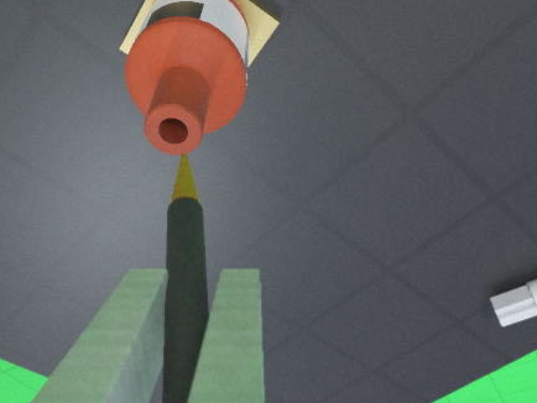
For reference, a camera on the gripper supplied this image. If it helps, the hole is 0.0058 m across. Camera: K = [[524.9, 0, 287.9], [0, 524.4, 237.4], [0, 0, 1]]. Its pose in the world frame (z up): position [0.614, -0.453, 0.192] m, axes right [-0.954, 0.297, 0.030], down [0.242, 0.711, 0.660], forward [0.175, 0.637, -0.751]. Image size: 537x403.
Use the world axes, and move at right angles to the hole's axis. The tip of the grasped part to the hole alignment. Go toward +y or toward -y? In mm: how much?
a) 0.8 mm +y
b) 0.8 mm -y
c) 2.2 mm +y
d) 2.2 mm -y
d
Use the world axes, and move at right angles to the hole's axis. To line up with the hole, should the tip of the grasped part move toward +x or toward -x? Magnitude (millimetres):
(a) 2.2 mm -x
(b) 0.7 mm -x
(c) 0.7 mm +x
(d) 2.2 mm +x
d
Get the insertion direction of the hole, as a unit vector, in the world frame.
[0.00, 0.00, -1.00]
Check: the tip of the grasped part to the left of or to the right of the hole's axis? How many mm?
right, 3.0 mm
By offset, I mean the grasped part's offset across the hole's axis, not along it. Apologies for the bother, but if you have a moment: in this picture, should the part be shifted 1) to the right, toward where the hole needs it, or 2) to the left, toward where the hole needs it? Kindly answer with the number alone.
2
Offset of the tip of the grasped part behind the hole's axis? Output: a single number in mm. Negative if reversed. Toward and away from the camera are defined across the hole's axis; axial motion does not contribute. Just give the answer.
0.5
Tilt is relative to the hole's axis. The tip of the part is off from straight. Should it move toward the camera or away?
toward
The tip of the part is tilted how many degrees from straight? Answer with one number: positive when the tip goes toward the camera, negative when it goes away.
-3°
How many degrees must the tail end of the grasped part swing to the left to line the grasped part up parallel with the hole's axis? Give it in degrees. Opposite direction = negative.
7
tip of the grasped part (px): [184, 154]
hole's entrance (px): [173, 131]
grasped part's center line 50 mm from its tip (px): [187, 381]
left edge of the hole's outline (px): [158, 127]
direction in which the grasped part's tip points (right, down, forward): [-0.16, -0.65, 0.75]
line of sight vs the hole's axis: 31 degrees
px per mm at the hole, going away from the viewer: 4.4
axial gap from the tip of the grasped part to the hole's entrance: 6.3 mm
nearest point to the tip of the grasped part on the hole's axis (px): [168, 148]
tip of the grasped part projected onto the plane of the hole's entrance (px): [188, 137]
